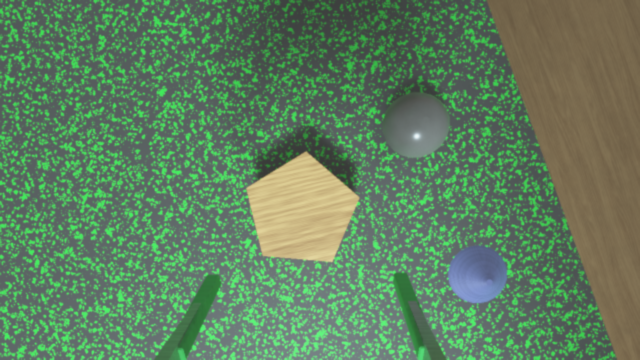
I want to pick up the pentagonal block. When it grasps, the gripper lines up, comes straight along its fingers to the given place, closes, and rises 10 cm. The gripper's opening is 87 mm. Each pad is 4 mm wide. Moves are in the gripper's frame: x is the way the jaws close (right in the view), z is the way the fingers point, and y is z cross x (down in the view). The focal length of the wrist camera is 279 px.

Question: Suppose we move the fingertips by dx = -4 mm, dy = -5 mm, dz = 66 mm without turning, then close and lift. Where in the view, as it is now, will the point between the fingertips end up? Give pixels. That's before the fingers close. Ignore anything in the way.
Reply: (305, 208)

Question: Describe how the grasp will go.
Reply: It's held firmly, and lifts cleanly.

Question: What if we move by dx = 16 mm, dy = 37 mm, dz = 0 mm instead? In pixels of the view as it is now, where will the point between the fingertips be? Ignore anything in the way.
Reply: (338, 331)

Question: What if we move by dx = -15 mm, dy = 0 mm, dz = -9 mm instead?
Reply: (274, 291)

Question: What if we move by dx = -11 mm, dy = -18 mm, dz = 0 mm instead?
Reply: (281, 248)

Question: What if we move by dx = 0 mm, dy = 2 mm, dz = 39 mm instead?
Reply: (310, 238)
